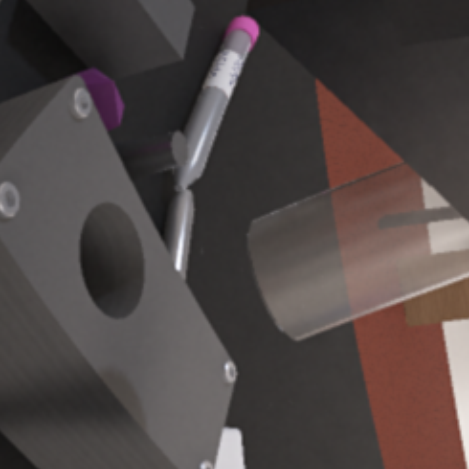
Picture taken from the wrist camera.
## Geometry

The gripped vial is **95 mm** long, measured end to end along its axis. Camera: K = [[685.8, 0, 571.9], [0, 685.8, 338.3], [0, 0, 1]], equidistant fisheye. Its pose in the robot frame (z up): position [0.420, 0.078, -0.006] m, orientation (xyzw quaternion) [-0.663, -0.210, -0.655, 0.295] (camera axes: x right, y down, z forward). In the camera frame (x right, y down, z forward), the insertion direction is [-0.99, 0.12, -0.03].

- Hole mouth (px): [114, 260]
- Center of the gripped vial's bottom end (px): [273, 281]
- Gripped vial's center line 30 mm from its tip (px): [414, 226]
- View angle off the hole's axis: 55°
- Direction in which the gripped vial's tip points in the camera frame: [-0.94, 0.34, -0.09]
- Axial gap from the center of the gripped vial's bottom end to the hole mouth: 40.1 mm
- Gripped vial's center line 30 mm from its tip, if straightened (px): [420, 260]
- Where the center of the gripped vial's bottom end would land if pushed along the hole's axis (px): [111, 308]
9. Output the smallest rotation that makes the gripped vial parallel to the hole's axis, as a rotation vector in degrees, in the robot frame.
[12, 6, 0]
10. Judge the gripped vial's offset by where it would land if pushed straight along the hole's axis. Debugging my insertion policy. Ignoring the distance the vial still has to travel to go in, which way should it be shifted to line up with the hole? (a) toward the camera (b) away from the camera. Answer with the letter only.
b
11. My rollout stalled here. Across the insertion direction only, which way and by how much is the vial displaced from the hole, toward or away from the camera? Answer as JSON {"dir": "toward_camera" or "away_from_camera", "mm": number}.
{"dir": "toward_camera", "mm": 3.8}
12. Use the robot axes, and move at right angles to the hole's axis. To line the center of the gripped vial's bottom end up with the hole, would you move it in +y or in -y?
+y
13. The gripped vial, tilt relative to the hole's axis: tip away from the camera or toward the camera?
Toward
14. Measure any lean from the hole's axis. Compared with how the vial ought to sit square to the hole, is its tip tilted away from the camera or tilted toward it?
Toward it
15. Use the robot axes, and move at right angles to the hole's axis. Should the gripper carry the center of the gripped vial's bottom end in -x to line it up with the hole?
Yes
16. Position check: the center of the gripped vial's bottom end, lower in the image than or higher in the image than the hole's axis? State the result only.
Lower
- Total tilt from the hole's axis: 14°
